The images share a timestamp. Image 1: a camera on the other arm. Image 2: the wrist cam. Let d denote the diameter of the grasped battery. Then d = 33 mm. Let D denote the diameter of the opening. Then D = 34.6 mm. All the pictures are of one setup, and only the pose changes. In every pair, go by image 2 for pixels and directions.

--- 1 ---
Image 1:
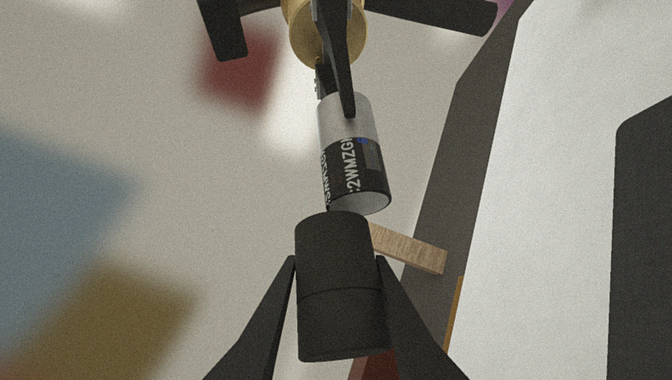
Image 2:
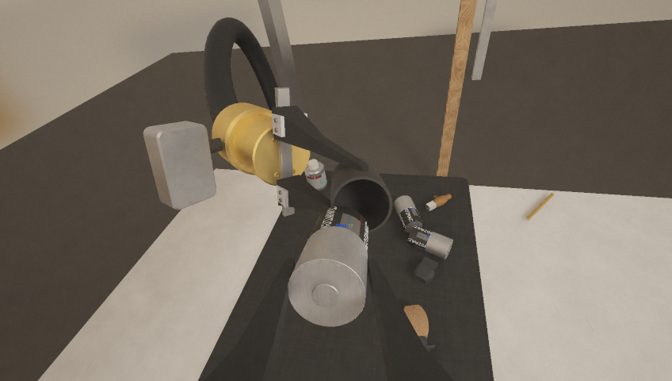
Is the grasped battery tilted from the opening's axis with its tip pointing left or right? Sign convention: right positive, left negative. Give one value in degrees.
8
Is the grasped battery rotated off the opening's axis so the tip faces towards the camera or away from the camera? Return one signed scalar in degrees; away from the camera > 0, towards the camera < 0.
2
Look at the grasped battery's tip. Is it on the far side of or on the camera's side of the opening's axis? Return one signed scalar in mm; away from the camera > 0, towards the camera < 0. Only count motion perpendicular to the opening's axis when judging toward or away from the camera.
11.8
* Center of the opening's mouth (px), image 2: (361,206)
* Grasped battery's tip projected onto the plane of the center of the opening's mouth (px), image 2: (341,227)

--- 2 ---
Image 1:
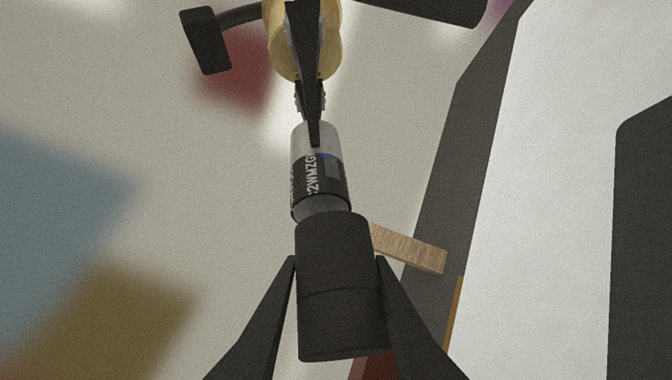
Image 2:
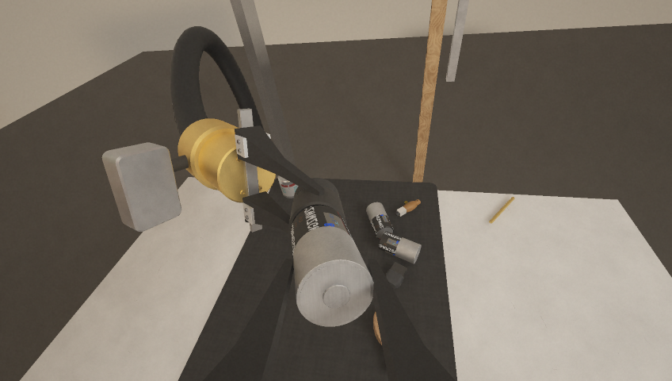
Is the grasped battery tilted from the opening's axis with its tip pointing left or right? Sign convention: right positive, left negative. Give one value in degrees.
-6
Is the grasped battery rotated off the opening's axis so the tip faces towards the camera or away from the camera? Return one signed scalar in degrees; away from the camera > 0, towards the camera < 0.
0
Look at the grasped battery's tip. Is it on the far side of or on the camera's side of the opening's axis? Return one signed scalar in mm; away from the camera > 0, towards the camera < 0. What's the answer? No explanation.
-4.5
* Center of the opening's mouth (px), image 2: (317,229)
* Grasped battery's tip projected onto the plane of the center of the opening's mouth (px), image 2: (318,222)

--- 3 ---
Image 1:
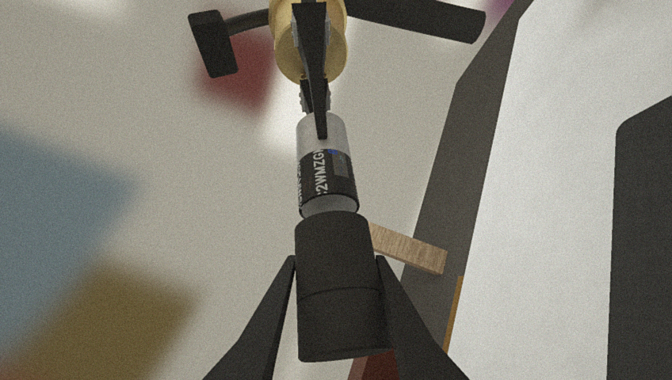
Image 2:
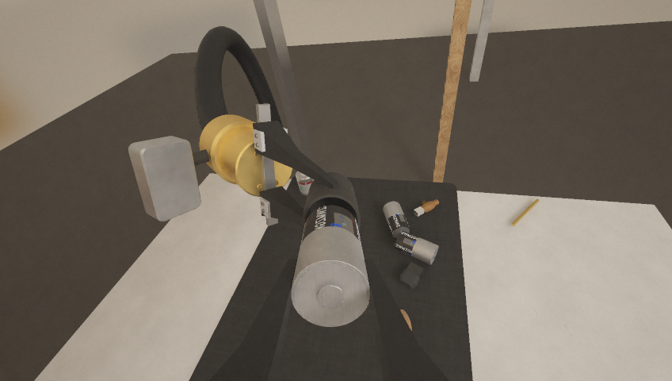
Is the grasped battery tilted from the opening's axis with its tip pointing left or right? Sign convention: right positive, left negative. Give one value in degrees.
0
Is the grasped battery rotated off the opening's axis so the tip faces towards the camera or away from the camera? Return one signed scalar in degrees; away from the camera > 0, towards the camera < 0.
0
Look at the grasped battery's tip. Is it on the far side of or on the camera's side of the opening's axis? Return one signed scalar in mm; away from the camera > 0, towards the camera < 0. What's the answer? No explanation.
0.0
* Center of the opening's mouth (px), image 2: (331,222)
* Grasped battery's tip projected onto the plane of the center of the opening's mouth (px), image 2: (331,222)

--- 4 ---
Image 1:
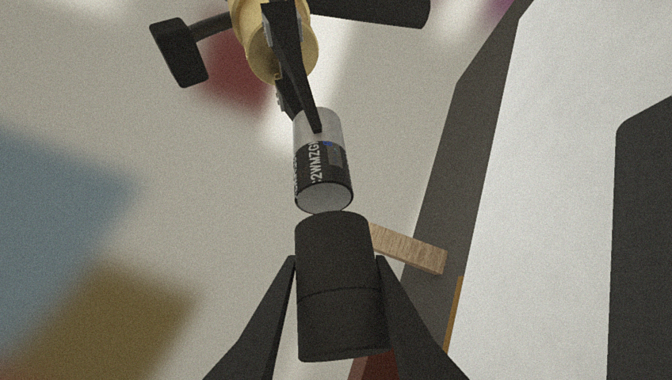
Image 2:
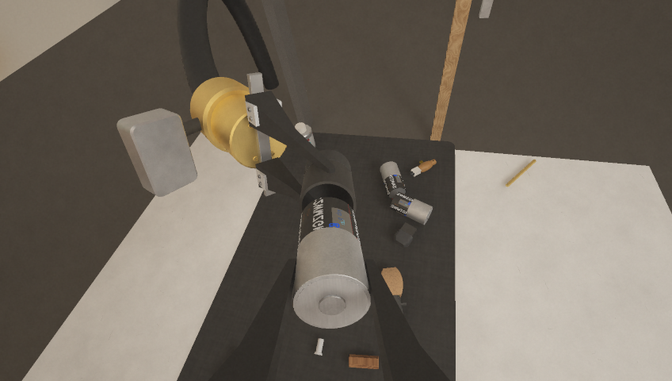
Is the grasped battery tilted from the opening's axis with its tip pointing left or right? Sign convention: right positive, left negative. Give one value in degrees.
-2
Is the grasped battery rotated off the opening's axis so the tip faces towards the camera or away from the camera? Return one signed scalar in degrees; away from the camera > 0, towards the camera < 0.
0
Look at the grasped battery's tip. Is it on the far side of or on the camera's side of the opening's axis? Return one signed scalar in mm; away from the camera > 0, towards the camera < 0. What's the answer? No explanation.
-2.1
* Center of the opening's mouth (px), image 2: (327,206)
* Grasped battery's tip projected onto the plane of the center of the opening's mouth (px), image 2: (328,204)

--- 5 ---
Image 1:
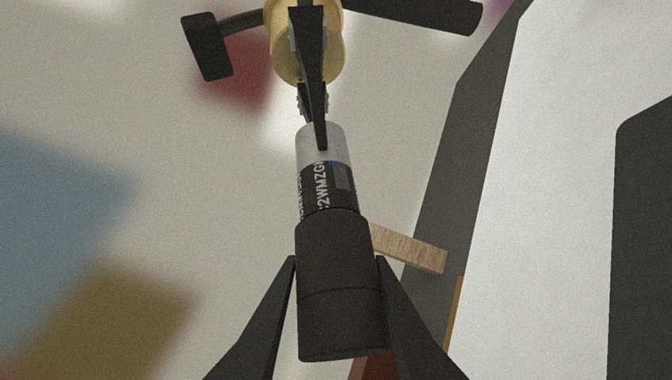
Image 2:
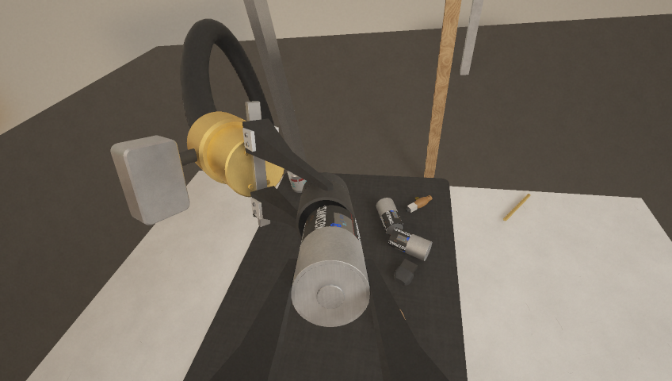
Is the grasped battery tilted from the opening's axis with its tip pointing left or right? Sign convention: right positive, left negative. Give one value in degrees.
2
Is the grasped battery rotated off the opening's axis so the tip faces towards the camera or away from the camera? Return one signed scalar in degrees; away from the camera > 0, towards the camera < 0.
1
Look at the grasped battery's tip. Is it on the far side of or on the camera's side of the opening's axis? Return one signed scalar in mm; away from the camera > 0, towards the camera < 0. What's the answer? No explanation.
0.4
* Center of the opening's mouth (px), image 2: (325,225)
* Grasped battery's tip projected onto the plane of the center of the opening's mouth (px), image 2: (331,225)
